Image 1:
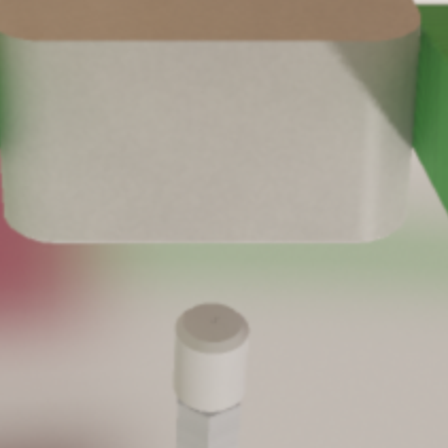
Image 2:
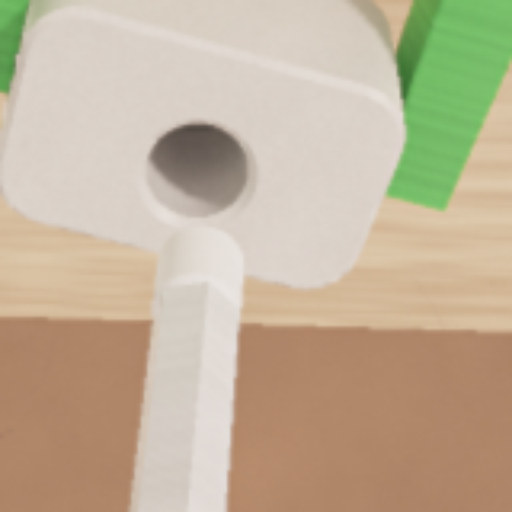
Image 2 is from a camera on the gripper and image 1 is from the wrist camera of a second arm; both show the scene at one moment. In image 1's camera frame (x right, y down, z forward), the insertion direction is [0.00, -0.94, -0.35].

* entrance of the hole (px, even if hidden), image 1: (210, 171)
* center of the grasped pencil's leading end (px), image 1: (212, 322)
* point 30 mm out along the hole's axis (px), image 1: (210, 366)
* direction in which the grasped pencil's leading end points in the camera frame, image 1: [0.04, -0.92, -0.38]
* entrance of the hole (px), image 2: (196, 176)
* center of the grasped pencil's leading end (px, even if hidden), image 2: (201, 258)
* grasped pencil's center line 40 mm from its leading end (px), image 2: (179, 487)
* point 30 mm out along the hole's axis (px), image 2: (193, 315)
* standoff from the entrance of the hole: 21 mm
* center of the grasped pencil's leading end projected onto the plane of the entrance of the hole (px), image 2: (203, 162)
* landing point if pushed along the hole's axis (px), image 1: (212, 179)

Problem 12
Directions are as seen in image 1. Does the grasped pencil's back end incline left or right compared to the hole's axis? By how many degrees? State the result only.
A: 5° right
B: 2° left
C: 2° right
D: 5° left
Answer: B

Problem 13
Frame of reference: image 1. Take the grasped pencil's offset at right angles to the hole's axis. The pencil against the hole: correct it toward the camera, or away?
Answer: away

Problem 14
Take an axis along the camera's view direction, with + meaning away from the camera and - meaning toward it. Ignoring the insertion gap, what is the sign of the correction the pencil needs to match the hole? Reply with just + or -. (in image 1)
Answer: +

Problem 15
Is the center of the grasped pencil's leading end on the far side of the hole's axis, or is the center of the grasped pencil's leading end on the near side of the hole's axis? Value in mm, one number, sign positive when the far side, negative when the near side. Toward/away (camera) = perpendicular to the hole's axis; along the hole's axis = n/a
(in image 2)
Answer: -2
